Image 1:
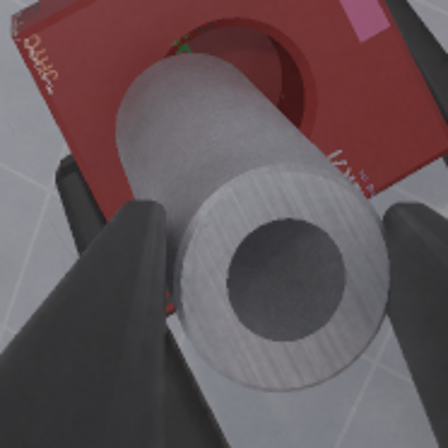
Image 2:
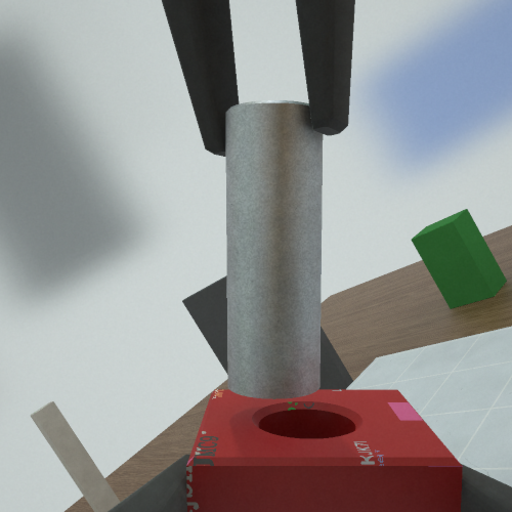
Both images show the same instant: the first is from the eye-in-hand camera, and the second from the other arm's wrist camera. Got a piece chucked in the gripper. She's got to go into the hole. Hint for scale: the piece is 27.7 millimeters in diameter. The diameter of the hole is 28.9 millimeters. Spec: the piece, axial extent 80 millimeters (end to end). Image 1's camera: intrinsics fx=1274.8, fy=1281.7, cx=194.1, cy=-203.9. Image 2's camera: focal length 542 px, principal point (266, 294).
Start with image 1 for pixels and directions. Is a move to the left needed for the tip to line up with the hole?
no

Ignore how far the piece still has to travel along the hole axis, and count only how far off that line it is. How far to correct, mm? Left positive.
-9.9 mm

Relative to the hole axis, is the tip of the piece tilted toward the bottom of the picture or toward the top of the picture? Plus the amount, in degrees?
0.0°

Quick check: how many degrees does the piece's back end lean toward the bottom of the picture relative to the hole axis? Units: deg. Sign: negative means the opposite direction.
0.0

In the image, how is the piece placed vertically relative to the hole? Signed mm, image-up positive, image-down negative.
-2.3 mm
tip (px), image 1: (190, 129)
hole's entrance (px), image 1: (234, 103)
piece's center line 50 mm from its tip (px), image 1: (241, 208)
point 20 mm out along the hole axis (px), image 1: (254, 127)
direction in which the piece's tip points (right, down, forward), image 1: [-0.15, 0.03, 0.99]
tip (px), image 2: (273, 385)
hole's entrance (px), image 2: (306, 418)
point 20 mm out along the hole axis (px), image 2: (307, 352)
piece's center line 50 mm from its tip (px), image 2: (274, 217)
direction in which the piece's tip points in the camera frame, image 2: [0.00, 0.99, 0.11]
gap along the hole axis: 9.4 mm
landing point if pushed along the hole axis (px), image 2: (273, 415)
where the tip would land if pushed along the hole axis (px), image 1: (183, 117)

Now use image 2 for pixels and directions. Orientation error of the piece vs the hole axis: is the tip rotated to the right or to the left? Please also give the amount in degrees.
0.0°
